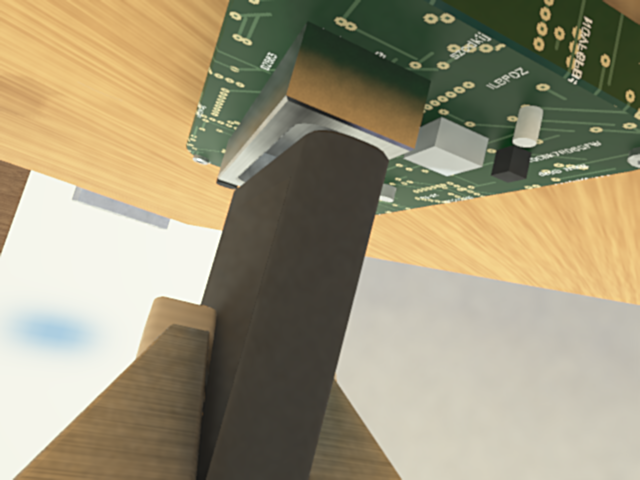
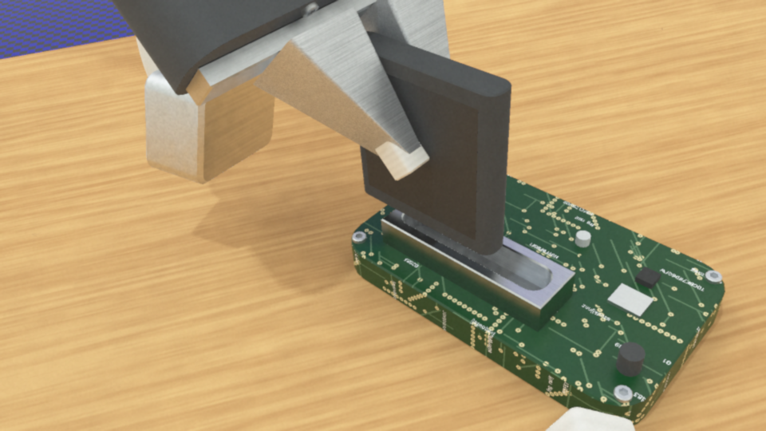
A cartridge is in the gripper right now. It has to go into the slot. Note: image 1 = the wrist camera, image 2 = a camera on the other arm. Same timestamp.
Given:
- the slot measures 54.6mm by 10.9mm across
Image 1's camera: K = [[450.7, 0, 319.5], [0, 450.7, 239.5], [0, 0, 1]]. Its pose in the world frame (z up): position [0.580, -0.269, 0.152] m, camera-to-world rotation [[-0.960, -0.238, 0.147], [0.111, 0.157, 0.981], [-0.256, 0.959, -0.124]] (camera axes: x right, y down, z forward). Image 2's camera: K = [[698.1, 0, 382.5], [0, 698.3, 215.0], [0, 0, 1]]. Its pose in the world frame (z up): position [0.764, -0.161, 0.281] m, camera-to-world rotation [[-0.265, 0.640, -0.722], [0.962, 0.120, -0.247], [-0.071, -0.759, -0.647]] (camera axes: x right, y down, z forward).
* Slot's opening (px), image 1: (285, 169)
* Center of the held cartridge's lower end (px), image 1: (288, 179)
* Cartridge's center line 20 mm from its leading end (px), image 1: (253, 303)
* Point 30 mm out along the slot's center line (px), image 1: (242, 322)
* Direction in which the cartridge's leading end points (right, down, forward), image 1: [0.26, -0.96, 0.12]
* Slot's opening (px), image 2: (472, 244)
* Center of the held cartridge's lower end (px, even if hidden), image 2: (430, 215)
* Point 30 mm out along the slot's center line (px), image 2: (474, 167)
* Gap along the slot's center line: 5.5 mm
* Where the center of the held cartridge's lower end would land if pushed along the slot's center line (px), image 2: (430, 228)
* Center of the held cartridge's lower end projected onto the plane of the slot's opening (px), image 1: (298, 147)
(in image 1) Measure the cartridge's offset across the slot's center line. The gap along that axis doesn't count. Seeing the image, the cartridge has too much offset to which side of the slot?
The right
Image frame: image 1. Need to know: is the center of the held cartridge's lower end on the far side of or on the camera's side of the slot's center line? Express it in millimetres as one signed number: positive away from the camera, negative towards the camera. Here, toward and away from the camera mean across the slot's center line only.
-15.6
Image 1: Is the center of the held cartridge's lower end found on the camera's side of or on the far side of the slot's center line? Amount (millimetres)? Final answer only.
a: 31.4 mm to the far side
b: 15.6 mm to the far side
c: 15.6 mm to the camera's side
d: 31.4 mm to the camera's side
c
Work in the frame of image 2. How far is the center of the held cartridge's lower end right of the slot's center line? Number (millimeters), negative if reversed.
-13.5
